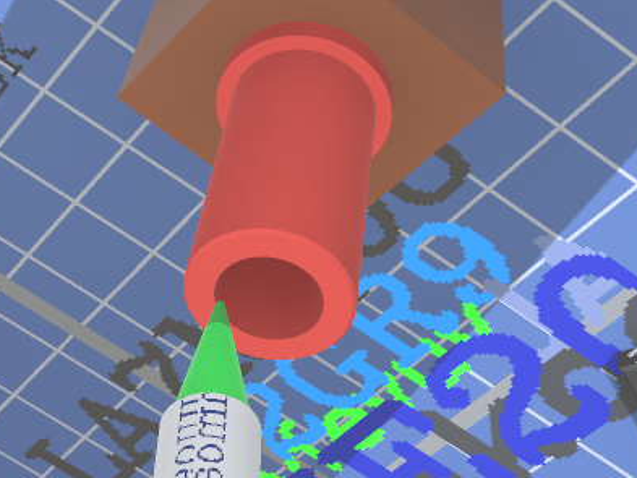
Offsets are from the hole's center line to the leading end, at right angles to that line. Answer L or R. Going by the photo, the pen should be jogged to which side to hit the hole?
R
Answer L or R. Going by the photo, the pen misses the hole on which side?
L
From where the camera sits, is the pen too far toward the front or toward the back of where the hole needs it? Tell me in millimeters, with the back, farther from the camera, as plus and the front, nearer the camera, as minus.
+0.9 mm
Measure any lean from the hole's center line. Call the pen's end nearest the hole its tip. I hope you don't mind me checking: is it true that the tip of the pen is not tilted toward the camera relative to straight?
Yes
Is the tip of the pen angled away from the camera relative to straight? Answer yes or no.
yes
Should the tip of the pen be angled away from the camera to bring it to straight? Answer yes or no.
no
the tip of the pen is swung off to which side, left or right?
left
